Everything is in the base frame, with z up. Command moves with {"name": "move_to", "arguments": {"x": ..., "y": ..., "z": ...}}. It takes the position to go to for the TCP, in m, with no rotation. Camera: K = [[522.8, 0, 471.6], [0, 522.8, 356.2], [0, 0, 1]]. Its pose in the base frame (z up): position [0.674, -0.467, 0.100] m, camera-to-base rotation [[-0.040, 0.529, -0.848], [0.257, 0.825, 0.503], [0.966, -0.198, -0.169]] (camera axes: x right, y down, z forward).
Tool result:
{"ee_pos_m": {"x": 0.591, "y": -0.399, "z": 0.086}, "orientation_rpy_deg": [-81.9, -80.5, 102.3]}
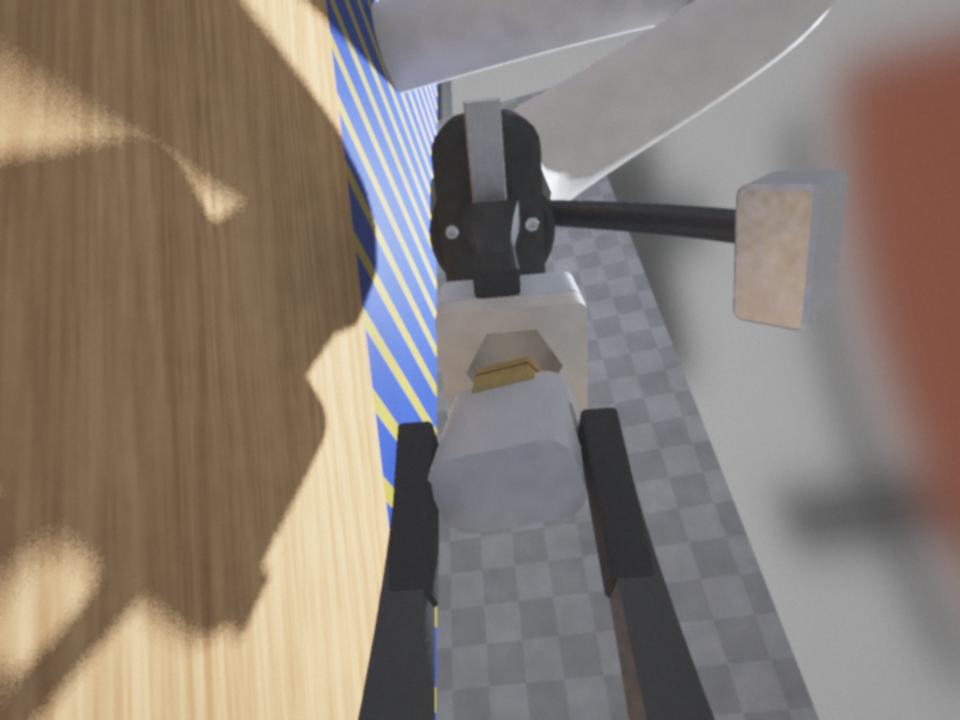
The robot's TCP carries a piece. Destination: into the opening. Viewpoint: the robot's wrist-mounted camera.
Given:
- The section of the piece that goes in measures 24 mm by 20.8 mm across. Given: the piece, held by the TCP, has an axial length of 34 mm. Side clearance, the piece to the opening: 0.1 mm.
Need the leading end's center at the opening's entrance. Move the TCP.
{"name": "move_to", "arguments": {"x": 0.582, "y": -0.401, "z": 0.086}}
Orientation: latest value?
[-81.9, -80.5, 102.3]
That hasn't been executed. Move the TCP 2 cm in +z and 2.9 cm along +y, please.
{"name": "move_to", "arguments": {"x": 0.591, "y": -0.370, "z": 0.106}}
